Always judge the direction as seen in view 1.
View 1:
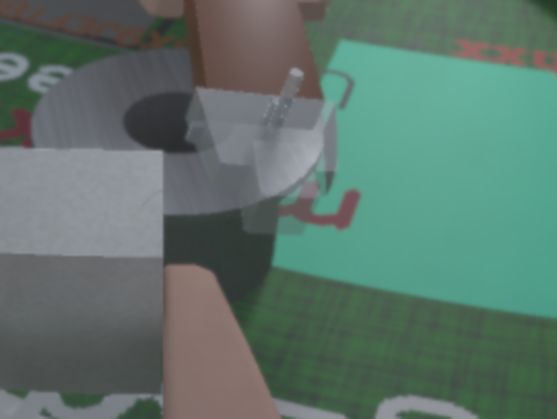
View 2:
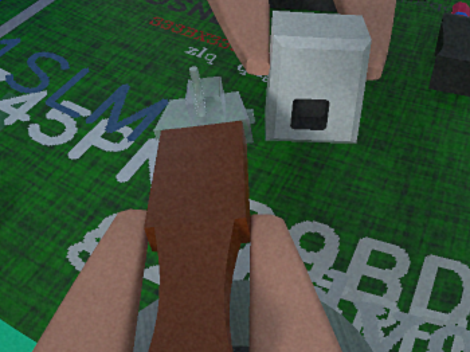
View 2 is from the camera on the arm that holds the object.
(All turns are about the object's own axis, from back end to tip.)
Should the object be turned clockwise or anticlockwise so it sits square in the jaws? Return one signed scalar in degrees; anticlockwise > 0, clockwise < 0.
+9
